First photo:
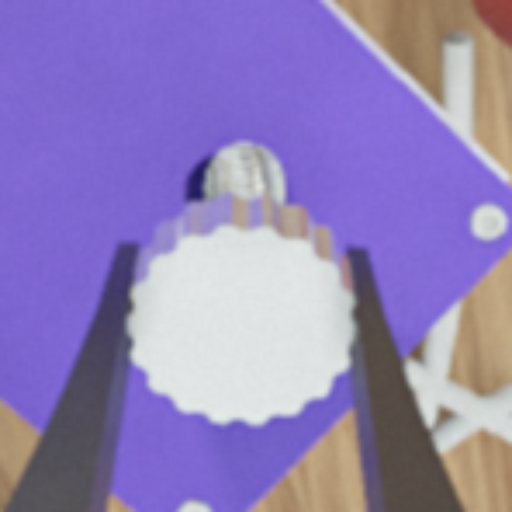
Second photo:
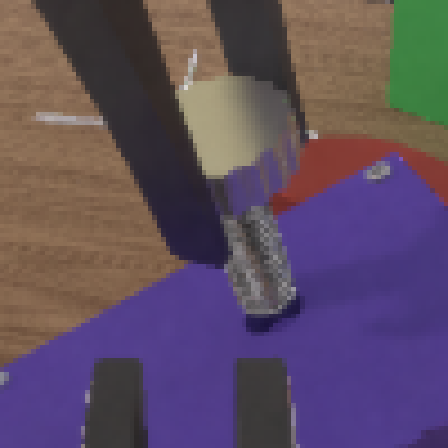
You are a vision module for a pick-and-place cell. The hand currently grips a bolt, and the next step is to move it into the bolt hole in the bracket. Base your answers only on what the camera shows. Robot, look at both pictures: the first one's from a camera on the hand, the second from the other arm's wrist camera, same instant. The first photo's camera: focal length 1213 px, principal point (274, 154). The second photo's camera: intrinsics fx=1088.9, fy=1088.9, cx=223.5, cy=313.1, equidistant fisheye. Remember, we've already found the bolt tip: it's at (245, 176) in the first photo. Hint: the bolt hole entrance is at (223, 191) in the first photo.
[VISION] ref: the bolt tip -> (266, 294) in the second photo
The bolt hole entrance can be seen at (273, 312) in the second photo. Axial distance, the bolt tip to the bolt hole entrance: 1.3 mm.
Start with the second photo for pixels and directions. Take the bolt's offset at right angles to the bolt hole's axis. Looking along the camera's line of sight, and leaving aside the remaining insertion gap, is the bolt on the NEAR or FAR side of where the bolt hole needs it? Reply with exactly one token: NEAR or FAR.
FAR
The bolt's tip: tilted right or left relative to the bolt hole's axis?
left
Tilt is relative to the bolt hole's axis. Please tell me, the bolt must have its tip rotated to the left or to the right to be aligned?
To the right.
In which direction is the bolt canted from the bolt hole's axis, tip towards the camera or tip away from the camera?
away
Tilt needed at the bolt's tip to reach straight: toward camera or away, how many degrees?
Toward, 12°
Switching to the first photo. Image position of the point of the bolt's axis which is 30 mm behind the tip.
(242, 297)
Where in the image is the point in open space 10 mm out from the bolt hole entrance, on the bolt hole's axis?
(225, 210)
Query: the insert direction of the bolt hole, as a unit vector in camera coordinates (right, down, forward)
[-0.07, -0.19, 0.98]
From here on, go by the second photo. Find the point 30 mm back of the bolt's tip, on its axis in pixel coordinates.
(220, 157)
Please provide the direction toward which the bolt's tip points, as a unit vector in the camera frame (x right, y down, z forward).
[0.25, 0.65, 0.71]
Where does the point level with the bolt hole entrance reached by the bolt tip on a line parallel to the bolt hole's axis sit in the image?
(270, 300)
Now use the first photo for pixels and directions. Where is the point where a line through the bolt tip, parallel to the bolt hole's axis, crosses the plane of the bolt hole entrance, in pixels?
(244, 174)
